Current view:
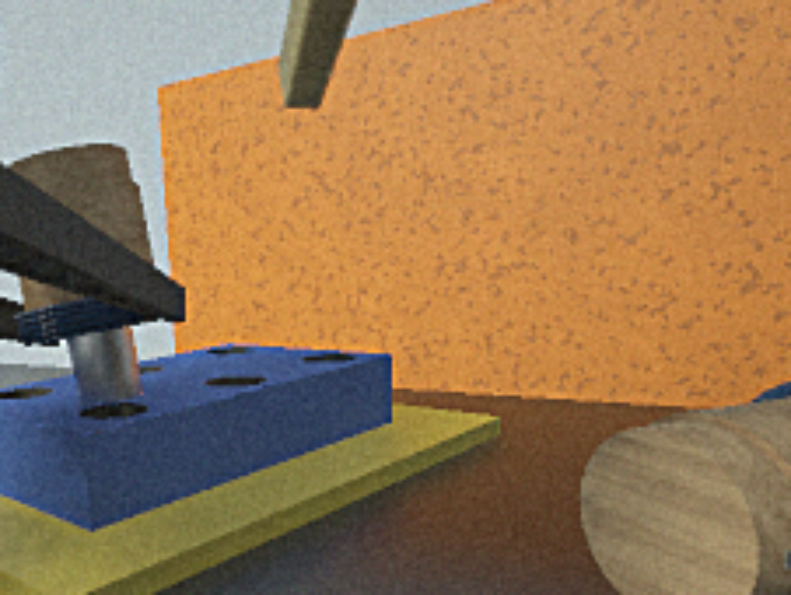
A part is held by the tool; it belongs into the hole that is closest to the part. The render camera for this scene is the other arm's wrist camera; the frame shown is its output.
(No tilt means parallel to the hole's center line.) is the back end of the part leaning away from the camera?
yes
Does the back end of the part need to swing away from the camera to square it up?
No
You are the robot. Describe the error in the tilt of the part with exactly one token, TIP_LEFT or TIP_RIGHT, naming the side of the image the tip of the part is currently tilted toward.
TIP_RIGHT
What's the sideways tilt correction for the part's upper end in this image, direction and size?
Right, 6°
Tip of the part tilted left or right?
Right
